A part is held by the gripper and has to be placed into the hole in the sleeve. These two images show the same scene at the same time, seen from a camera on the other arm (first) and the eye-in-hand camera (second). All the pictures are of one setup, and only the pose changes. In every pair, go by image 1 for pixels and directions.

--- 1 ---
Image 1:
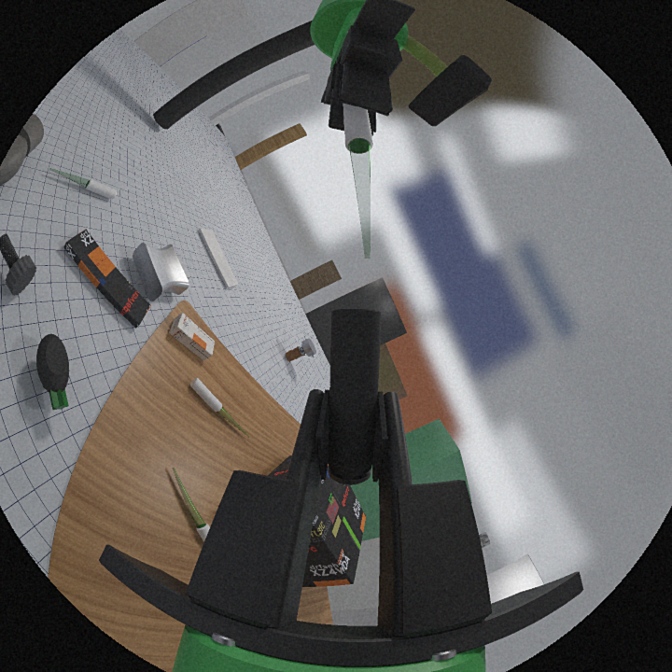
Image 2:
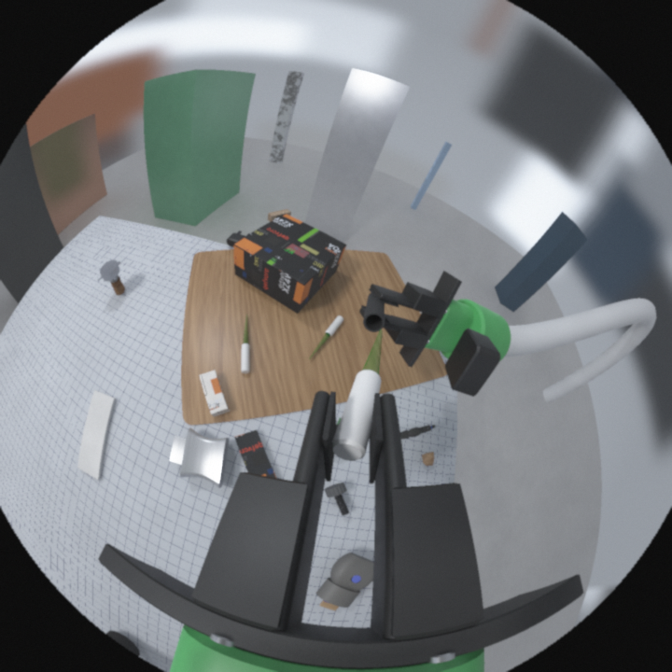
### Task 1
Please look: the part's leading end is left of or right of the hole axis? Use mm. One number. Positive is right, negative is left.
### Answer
3
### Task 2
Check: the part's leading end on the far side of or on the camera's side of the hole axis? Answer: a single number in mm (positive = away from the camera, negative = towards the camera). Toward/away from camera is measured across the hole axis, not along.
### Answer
-4
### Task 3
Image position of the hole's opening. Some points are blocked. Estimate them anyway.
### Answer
(356, 311)
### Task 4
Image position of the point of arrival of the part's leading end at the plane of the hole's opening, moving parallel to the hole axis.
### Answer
(366, 310)
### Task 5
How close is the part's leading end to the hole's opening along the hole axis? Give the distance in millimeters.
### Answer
16 mm

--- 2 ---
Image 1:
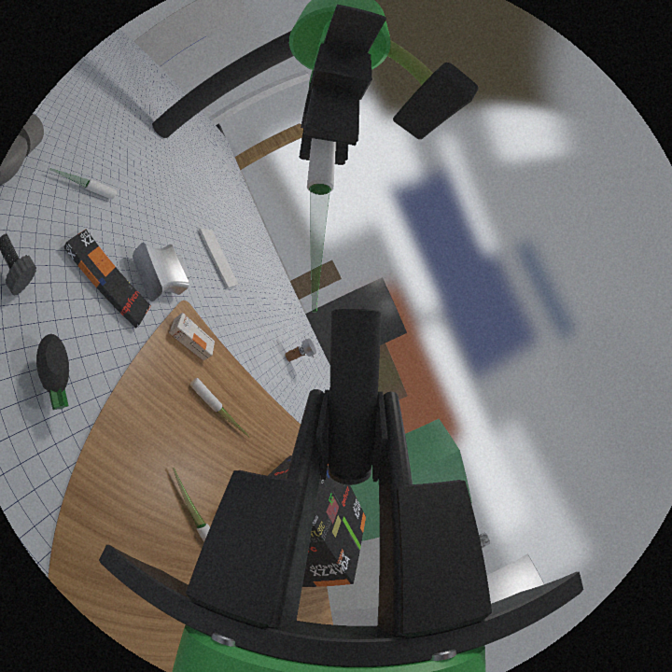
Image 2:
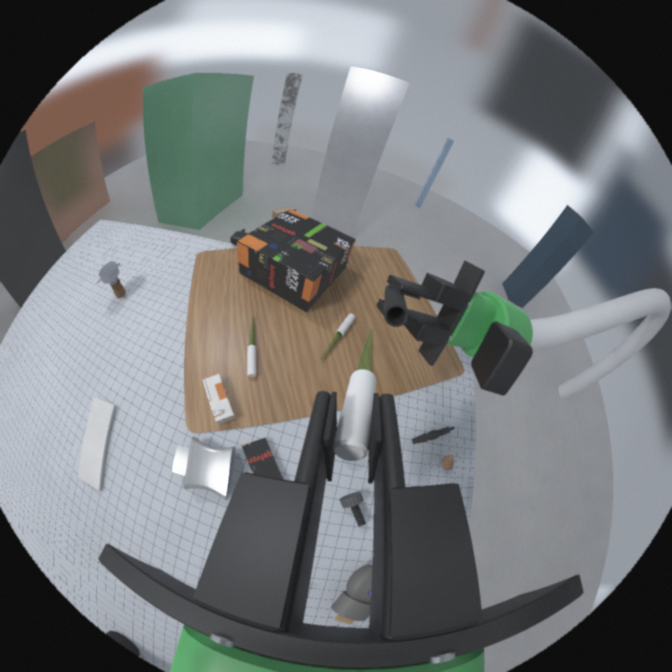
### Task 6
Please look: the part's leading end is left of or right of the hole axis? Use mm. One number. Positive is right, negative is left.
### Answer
-14
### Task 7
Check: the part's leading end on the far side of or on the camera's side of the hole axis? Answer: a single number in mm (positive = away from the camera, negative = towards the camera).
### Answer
11
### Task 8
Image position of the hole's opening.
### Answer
(356, 311)
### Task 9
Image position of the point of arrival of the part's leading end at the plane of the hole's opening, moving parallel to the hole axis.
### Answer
(314, 312)
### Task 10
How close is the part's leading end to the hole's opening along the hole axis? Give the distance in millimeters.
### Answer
0 mm

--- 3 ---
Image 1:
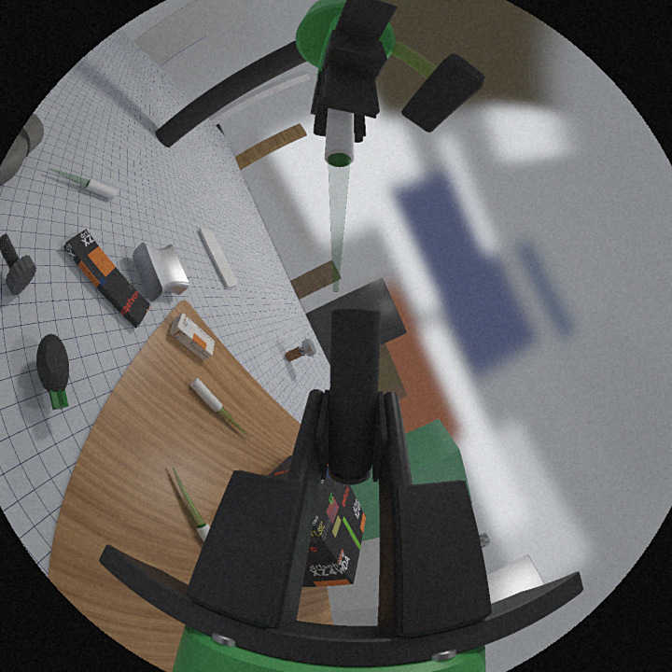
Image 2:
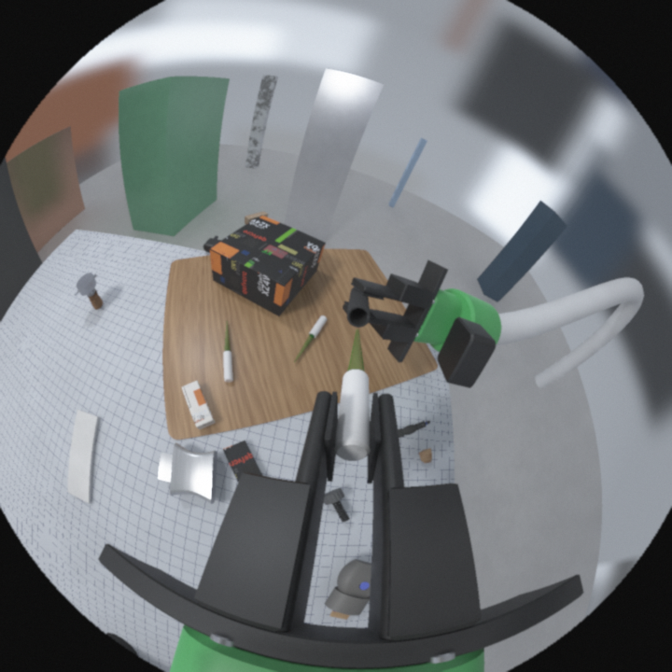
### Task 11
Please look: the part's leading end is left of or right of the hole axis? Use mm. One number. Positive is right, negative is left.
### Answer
-6
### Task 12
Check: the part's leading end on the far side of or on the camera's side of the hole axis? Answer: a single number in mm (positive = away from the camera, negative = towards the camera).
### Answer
-1
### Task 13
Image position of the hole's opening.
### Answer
(356, 311)
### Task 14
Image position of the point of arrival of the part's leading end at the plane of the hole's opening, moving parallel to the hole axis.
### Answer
(335, 310)
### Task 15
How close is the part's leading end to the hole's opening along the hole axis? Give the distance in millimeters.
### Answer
6 mm

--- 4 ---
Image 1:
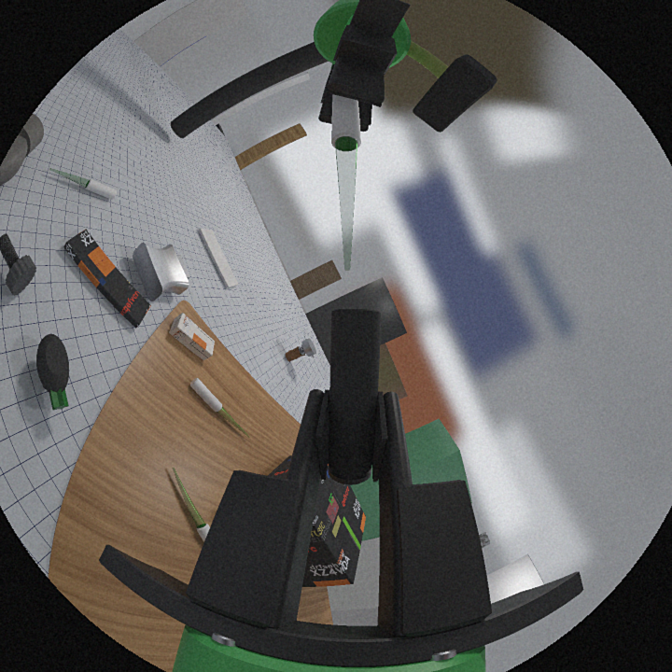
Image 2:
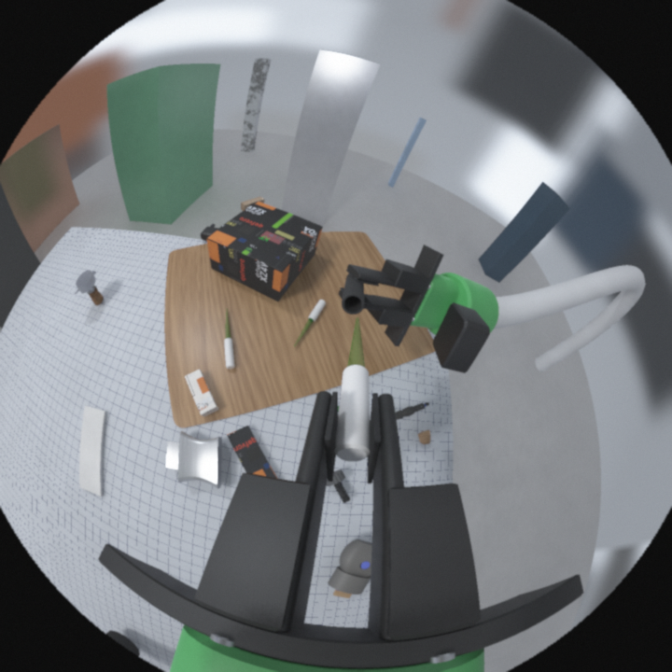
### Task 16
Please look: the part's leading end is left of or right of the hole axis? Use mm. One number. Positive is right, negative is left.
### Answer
-3
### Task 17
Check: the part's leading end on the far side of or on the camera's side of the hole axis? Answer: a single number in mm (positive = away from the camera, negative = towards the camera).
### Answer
-4
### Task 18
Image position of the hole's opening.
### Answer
(356, 311)
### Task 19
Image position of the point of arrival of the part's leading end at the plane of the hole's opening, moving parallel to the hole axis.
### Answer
(346, 309)
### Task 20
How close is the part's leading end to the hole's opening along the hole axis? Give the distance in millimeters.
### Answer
12 mm

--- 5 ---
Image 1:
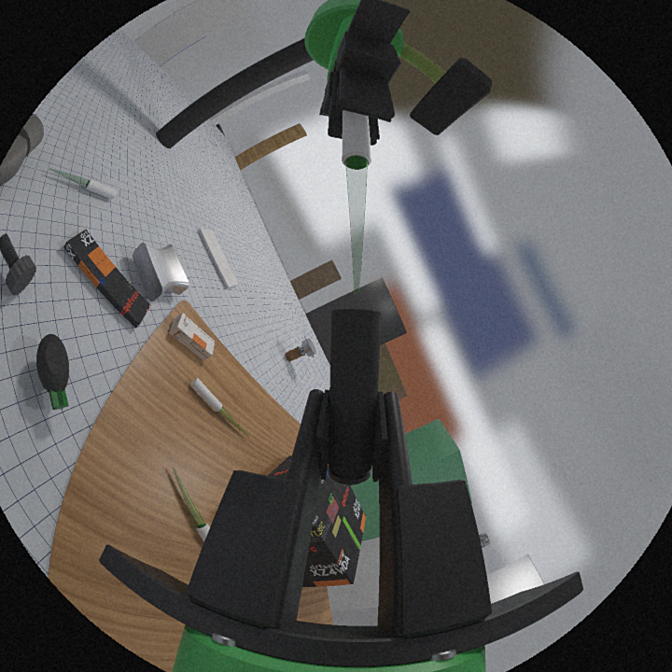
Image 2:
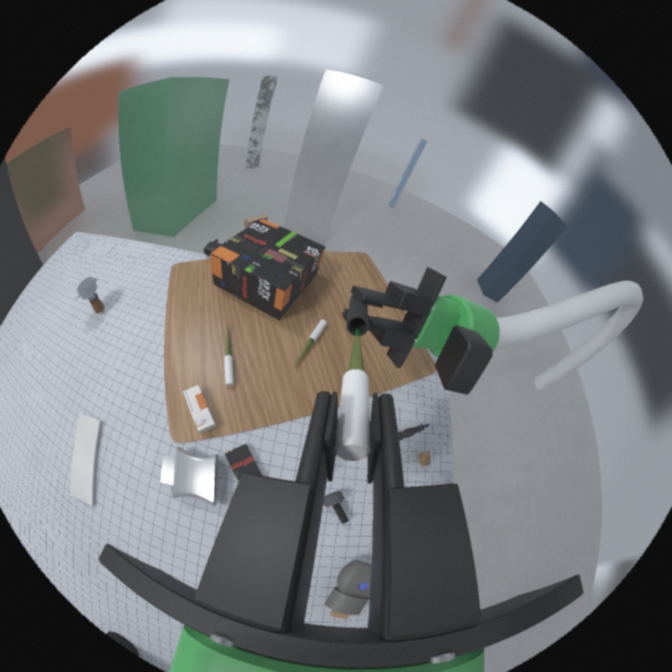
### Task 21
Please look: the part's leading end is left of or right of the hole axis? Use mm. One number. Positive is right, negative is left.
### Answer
0
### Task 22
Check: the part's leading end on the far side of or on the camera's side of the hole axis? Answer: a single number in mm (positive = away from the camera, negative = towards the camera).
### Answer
0
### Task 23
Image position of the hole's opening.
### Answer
(356, 311)
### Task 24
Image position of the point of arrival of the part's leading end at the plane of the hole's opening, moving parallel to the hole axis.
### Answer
(356, 311)
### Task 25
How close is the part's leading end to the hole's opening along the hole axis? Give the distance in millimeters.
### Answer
6 mm
